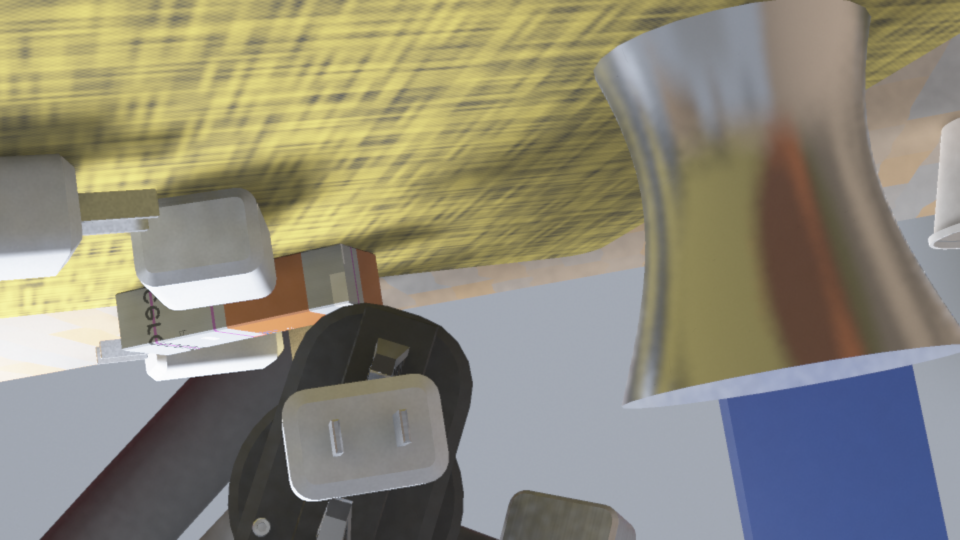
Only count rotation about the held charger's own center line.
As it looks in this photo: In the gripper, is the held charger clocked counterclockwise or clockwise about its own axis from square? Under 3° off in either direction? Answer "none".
Counterclockwise
